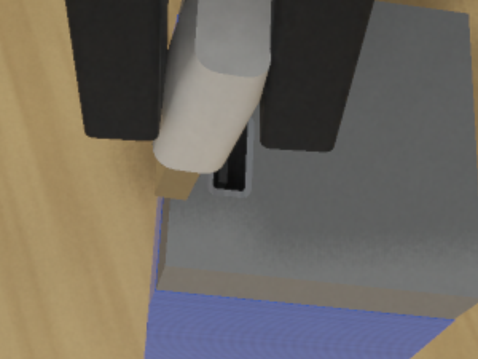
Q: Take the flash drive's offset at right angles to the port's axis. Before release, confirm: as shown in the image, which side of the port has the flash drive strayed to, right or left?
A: Left
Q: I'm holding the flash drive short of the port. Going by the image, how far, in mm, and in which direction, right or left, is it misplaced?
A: 7.6 mm, left
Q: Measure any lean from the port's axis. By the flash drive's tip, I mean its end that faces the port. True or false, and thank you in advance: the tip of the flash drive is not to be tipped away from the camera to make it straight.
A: False
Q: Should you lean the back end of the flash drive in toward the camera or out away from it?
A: toward
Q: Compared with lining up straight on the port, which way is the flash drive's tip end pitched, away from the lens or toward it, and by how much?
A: Toward the lens, 2°
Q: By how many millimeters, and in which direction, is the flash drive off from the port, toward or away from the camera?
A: 15.0 mm toward the camera
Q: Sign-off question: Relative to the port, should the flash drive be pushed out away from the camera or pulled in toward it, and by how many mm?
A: Out away from the camera, 15.0 mm
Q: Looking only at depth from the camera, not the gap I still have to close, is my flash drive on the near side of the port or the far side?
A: It's on the near side.
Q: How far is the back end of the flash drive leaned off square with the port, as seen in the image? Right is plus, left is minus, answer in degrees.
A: 3°
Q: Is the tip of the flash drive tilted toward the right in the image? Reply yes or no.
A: no
